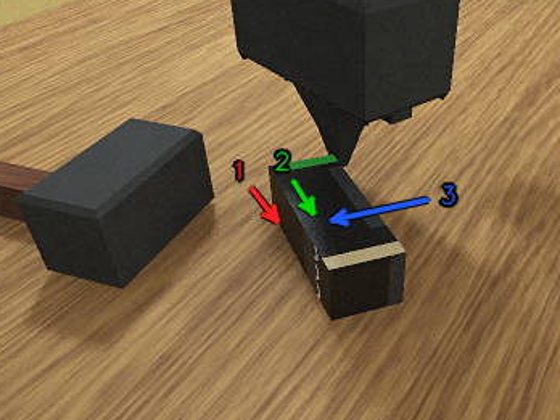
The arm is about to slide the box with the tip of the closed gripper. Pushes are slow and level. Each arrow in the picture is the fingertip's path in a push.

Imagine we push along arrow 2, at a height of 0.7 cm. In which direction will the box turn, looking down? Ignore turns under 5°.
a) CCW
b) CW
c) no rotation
c

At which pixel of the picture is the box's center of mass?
(332, 230)

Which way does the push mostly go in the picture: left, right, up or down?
down
